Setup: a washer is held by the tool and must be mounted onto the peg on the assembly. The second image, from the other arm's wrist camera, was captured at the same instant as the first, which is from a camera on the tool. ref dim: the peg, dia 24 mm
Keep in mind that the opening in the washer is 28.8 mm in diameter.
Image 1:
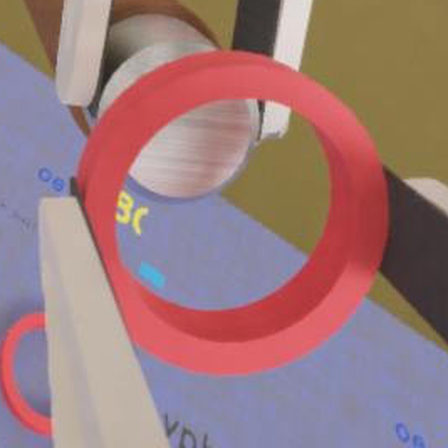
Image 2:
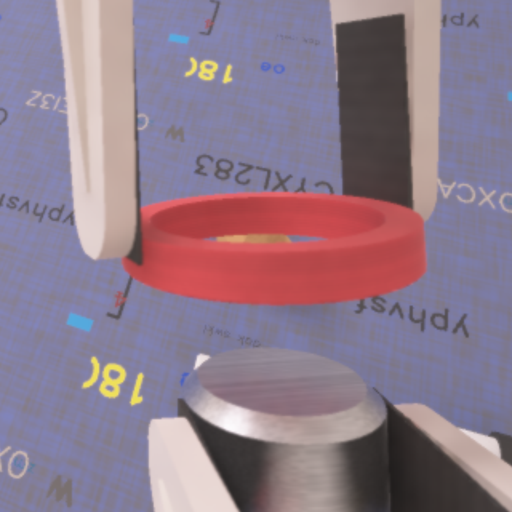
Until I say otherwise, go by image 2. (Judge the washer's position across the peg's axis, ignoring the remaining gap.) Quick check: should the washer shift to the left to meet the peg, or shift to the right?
It should shift to the right.

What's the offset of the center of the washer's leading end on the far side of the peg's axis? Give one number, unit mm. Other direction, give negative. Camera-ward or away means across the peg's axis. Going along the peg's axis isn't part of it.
2

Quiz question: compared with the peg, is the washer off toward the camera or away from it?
Away from it

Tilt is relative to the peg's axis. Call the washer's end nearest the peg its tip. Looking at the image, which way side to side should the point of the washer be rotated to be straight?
Left

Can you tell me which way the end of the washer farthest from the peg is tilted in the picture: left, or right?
Left

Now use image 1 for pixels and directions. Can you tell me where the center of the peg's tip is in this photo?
[182, 128]

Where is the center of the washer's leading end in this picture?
[218, 196]

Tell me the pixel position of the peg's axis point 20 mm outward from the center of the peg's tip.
[238, 201]

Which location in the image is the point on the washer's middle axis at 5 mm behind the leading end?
[236, 218]

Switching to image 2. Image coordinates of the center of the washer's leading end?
[265, 259]

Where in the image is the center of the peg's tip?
[279, 378]

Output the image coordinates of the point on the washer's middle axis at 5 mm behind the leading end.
[262, 220]

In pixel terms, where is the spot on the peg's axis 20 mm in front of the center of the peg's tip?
[272, 217]

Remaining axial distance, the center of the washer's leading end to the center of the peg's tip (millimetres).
14 mm

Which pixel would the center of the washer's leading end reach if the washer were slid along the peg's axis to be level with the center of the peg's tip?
[269, 370]

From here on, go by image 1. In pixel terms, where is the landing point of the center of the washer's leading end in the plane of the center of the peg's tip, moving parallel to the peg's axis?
[182, 145]

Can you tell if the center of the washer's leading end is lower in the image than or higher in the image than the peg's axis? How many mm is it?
2 mm lower

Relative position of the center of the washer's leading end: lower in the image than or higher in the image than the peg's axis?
lower
